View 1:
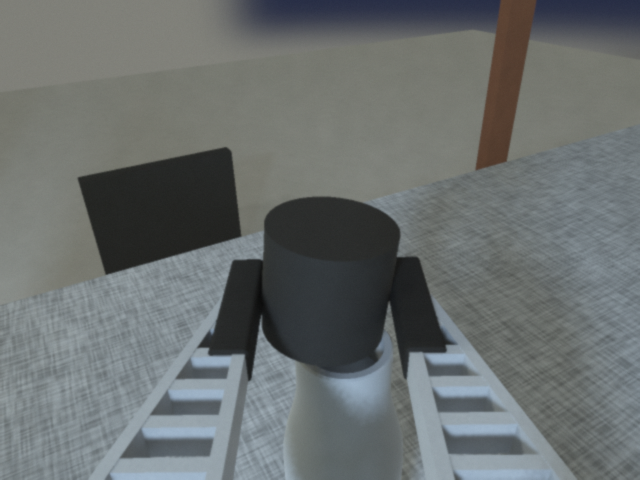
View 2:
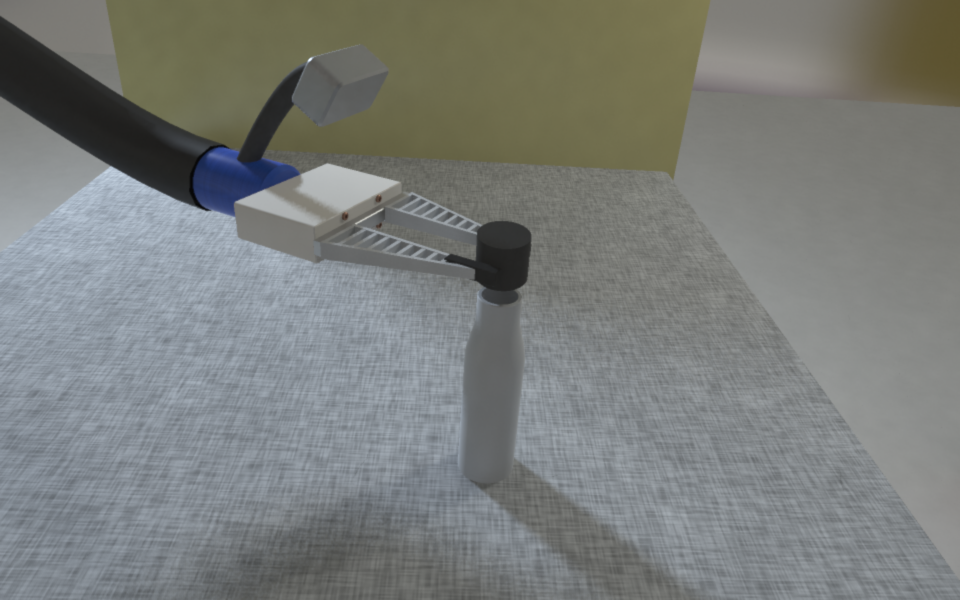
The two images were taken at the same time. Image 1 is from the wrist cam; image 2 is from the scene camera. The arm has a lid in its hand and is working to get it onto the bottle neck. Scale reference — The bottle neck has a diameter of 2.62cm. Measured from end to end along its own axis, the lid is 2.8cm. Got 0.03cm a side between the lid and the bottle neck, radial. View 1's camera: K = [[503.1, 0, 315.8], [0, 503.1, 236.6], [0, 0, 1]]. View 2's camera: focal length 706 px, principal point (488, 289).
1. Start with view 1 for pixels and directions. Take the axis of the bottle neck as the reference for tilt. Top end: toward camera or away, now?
away

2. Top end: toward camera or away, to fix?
toward

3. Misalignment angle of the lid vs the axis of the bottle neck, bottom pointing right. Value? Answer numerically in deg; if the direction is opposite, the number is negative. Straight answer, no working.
-5.6

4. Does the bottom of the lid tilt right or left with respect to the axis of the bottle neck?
left

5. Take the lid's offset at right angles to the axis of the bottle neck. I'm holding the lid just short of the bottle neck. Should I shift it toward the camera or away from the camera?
I should shift it away from the camera.

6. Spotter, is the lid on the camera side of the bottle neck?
Yes

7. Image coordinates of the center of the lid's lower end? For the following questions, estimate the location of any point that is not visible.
(322, 324)

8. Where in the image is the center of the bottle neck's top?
(343, 343)

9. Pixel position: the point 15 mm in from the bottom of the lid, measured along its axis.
(327, 273)

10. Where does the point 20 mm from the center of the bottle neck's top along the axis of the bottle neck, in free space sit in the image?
(344, 281)

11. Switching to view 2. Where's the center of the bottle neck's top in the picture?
(500, 295)

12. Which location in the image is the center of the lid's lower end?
(501, 276)

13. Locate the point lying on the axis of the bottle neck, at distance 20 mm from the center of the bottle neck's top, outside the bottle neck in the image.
(502, 264)

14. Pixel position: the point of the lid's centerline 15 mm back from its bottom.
(502, 254)

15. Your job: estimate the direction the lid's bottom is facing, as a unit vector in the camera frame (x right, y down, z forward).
[-0.05, 0.82, 0.58]

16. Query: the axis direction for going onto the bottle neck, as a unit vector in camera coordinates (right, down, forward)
[-0.07, 0.87, 0.49]

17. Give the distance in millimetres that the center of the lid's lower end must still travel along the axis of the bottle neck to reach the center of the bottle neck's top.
9.0 mm

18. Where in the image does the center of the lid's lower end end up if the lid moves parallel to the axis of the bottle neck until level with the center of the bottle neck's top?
(500, 289)

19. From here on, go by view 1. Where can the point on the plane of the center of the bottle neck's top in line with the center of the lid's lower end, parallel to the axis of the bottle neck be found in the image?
(322, 350)

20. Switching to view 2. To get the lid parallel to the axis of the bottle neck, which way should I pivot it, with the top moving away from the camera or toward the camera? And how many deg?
5.9° away

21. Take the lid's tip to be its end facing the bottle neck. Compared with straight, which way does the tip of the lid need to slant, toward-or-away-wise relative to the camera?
Toward the camera
